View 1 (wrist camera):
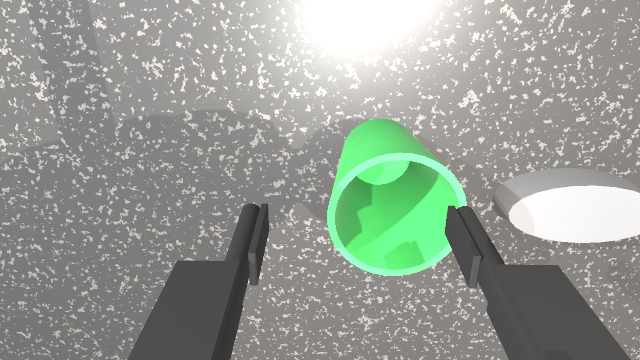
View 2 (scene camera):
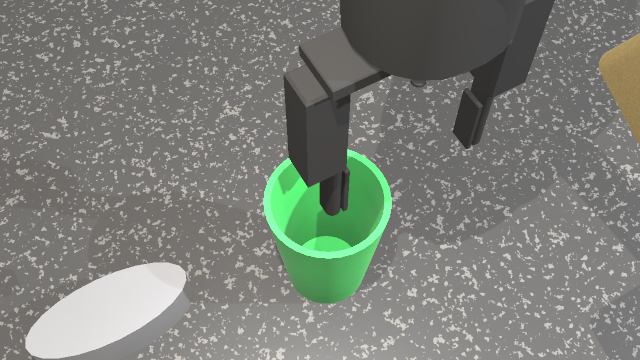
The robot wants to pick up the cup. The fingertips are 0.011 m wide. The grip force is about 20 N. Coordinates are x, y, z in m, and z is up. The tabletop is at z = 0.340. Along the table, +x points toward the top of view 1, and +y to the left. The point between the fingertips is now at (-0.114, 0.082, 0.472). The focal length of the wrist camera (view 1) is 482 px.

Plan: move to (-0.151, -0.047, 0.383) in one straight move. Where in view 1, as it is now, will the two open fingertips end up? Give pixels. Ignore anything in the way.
(524, 200) and (638, 202)

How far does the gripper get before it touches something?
About 0.100 m
